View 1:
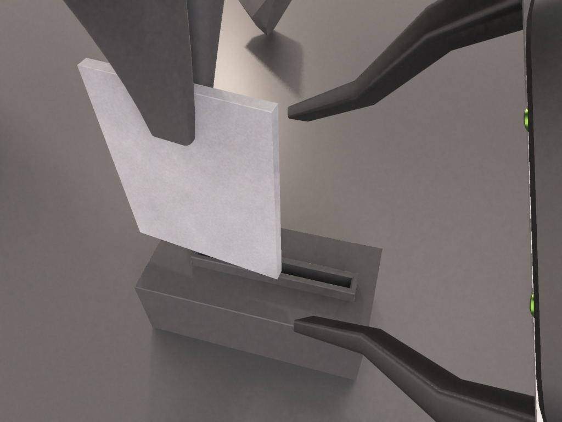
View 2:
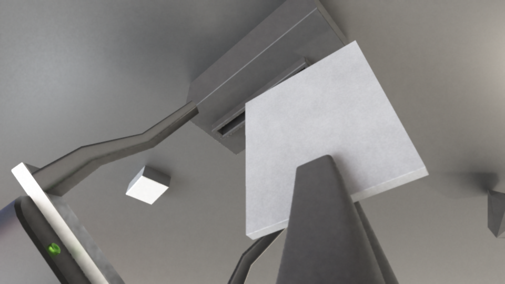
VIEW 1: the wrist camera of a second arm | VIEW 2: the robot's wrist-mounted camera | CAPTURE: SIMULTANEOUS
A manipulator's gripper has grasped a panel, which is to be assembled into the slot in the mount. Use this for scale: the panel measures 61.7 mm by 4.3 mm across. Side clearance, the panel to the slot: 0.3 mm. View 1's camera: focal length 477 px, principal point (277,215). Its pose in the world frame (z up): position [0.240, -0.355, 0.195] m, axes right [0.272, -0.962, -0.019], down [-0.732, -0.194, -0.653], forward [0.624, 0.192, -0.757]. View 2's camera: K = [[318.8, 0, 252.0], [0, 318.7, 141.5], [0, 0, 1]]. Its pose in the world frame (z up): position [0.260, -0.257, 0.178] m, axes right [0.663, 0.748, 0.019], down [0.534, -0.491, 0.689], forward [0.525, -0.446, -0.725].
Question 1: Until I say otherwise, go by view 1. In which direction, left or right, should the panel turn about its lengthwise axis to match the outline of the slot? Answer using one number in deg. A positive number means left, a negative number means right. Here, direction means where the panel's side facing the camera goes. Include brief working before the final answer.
Across its leading end, its midline runs from (143,228) to (279,275)
Matched to the slot, that would run from (138,235) to (282,267)
So it's rolled about 7° left
=> -7
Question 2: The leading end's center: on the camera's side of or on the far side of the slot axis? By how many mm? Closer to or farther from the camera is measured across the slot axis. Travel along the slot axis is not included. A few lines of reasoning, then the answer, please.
View 1: leading end at (208,251), slot at (273,264)
View 2: leading end at (298,76), slot at (260,105)
Let g be the gap along the axis, d the offset away from view 1's camera, and s the offset to the right in view 1
s ≈ -24.7 mm
In view 1 it looks 6.7 mm out along the axis: 0.57 g + 0.81 d + 0.09 s = 6.7
In view 2 it looks 19.8 mm across the axis (right is positive): 0.89 d - 0.46 s = 19.8
Solving: g = 2.2 mm, d = 9.5 mm
=> far side, 9.5 mm
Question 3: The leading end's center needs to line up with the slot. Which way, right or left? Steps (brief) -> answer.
Leading end at (208,251), slot at (273,264)
Gap along the axis ≈ 2.1 mm
Pushed straight in, it lands at (209,254)
Its miss has a component of 62.0 px left
Scale that way ≈ 2.51 px/mm
Offset = 62.0 / 2.51 = 24.7 mm
=> right
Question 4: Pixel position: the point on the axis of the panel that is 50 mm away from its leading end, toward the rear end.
(188,158)
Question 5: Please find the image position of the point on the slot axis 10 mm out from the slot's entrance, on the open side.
(272,249)
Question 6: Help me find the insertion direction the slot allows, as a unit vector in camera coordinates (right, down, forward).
[0.02, 0.65, 0.76]
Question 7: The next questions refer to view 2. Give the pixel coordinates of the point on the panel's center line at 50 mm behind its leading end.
(314,147)
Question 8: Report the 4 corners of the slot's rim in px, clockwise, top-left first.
(216,131), (304,68), (310,74), (222,136)
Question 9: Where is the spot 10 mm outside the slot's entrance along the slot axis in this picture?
(260,116)
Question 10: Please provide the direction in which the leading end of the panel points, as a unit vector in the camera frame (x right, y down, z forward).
[-0.02, -0.69, 0.72]
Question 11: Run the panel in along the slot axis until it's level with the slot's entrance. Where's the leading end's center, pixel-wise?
(297,74)
